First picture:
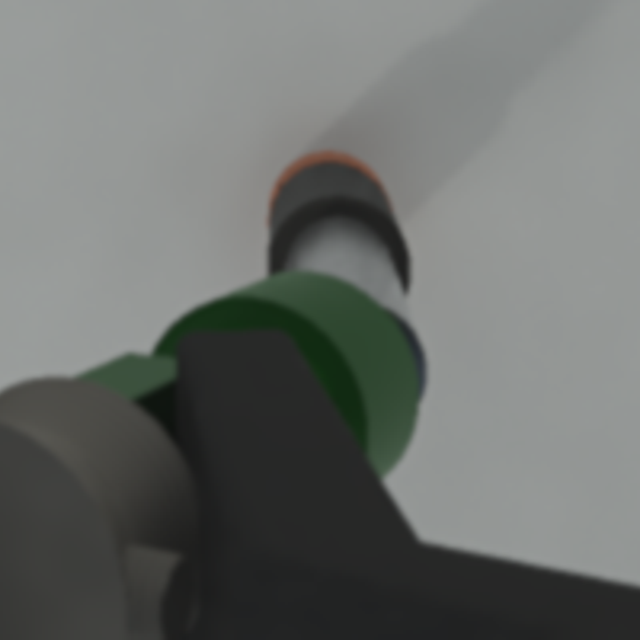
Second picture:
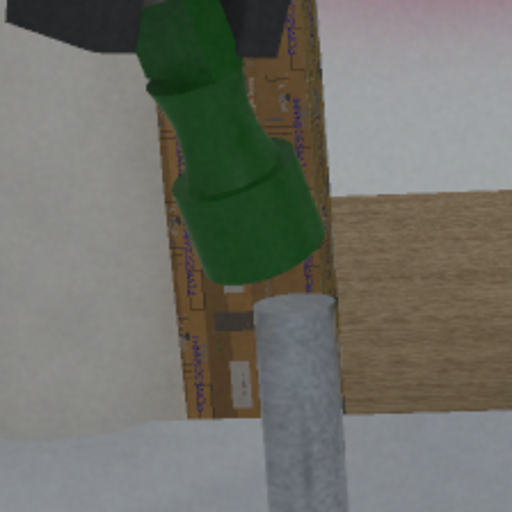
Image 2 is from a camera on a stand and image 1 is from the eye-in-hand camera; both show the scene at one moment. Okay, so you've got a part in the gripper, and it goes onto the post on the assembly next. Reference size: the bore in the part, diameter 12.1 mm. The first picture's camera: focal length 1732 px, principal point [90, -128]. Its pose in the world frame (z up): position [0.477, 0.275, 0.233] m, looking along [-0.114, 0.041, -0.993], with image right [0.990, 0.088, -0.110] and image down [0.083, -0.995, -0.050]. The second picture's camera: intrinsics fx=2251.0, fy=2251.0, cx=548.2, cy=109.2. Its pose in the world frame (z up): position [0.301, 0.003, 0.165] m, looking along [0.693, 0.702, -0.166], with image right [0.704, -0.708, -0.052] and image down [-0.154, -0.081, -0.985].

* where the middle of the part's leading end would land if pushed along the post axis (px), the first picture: [309, 360]
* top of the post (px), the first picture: [357, 369]
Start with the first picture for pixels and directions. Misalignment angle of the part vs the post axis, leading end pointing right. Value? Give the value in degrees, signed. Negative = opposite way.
20
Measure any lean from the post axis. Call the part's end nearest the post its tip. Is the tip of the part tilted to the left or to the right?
The tip is tilted to the right.
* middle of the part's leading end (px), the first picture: [311, 383]
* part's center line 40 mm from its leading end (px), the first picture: [75, 526]
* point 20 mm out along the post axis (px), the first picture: [369, 437]
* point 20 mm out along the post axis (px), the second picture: [283, 160]
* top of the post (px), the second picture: [293, 303]
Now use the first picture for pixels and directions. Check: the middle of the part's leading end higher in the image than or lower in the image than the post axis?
higher
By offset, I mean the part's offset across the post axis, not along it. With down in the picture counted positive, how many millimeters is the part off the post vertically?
-0.7 mm
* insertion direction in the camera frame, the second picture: [0.05, 0.98, 0.17]
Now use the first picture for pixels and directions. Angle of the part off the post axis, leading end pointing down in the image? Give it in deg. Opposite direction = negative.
1
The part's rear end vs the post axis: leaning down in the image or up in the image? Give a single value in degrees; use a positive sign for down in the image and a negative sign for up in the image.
-1
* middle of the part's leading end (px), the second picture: [265, 252]
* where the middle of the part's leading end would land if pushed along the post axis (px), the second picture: [269, 309]
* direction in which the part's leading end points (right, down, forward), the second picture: [0.28, 0.87, 0.40]
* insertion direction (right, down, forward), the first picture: [0.11, 0.05, 0.99]
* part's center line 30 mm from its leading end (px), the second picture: [188, 56]
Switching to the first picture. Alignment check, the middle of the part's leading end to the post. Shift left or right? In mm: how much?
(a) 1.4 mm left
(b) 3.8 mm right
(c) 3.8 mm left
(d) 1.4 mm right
b
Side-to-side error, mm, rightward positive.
-3.8 mm
